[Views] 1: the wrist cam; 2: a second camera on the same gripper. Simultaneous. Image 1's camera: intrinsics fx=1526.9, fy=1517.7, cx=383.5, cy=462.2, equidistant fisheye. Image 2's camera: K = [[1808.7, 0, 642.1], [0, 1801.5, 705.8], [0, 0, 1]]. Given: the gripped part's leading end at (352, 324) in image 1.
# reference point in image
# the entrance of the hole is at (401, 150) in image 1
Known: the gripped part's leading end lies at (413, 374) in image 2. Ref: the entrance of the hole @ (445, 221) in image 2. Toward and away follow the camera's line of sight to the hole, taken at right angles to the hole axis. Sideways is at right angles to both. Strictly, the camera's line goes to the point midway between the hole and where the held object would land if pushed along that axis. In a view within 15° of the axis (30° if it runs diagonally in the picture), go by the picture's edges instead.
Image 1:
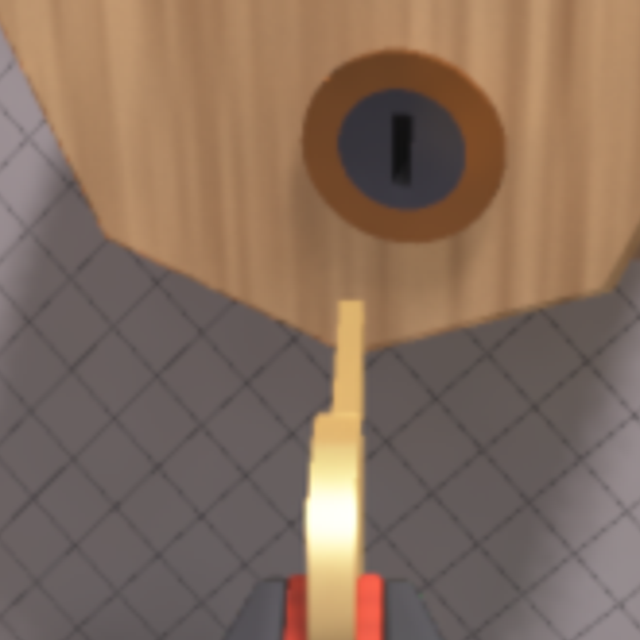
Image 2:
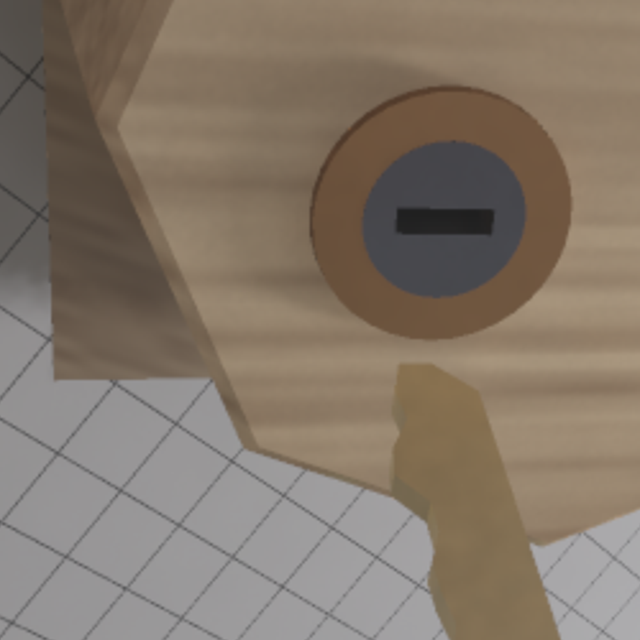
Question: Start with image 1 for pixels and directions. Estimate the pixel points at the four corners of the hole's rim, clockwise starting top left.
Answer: (390, 112), (412, 114), (412, 187), (391, 185)
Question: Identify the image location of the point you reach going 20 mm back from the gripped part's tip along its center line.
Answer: (346, 435)
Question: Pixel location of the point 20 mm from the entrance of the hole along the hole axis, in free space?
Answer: (354, 225)
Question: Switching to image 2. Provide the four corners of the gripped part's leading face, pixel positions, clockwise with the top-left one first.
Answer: (398, 363), (431, 363), (427, 384), (394, 385)
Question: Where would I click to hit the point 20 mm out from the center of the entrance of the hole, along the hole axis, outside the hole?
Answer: (510, 334)
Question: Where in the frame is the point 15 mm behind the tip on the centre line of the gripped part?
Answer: (458, 522)
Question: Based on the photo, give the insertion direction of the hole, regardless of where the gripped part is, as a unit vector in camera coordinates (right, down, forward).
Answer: [-0.33, -0.63, 0.70]
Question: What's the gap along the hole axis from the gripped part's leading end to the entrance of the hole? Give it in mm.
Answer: 24.4 mm
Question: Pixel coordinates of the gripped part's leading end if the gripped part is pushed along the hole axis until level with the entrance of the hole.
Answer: (343, 229)
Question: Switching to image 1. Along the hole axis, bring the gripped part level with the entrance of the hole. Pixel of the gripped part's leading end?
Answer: (409, 222)
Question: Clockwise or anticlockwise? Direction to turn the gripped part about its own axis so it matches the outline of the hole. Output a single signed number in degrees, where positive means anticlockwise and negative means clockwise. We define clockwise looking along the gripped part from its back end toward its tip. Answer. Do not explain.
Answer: 0
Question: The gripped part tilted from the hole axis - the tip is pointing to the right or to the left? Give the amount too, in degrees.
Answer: Left, 12 degrees
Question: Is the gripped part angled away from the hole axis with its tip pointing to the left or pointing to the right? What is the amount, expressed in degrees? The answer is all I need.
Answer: Left, 12 degrees
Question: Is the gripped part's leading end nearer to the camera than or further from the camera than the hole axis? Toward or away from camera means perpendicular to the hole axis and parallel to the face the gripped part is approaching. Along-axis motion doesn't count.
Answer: Further
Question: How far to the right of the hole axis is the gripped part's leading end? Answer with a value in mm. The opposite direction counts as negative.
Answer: 4.8
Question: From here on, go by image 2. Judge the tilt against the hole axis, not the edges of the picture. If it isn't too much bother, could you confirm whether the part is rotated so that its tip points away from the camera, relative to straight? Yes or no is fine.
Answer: No
